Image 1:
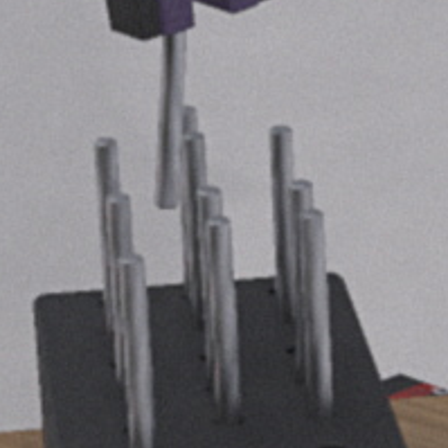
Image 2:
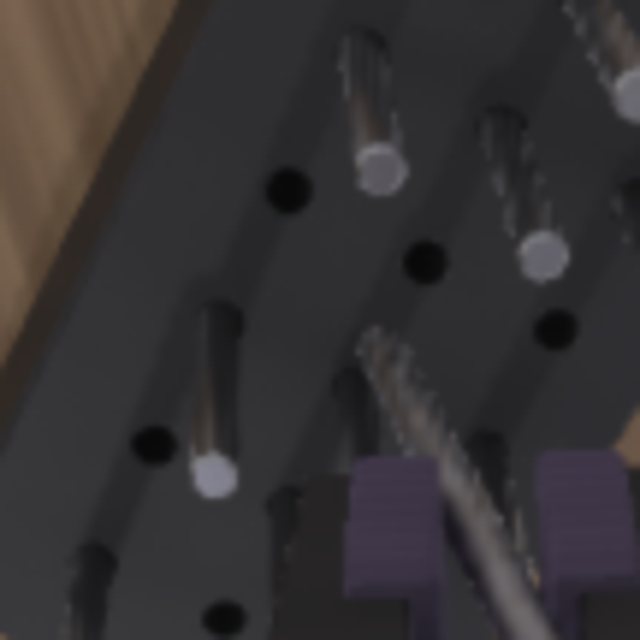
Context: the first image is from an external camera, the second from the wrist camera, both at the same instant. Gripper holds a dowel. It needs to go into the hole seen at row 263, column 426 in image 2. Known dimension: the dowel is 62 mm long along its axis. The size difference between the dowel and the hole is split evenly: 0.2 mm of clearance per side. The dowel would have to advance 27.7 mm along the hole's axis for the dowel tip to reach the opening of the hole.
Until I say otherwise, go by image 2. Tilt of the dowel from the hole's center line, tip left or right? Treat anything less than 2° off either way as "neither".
left
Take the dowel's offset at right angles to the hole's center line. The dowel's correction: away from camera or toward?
Away from the camera.
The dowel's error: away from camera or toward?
Toward the camera.
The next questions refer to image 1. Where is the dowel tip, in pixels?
(166, 207)
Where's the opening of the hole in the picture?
(212, 356)
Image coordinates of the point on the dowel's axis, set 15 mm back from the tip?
(170, 120)
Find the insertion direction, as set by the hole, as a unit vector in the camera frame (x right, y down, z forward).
[0.01, 0.92, 0.40]
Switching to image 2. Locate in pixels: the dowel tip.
(381, 346)
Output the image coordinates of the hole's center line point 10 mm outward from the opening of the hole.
(433, 300)
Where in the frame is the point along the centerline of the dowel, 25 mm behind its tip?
(440, 464)
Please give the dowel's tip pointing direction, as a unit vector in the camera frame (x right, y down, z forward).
[-0.27, -0.51, 0.82]
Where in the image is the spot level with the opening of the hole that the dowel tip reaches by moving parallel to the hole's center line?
(367, 238)
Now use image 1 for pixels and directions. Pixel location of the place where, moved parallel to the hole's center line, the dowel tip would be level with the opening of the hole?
(175, 360)
